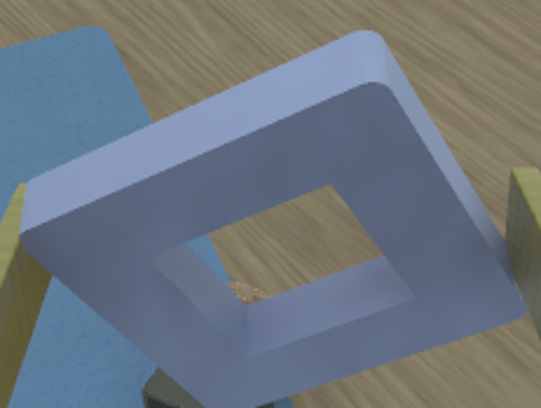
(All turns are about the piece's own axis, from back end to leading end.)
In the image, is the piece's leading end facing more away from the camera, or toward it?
away
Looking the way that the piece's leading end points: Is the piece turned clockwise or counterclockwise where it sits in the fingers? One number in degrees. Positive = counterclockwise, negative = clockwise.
+27
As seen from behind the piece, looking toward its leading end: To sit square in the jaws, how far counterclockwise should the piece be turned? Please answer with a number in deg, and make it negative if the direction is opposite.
-27
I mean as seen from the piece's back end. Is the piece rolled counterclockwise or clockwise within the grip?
counterclockwise
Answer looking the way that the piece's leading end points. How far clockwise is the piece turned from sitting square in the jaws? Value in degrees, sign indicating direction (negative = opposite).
-27
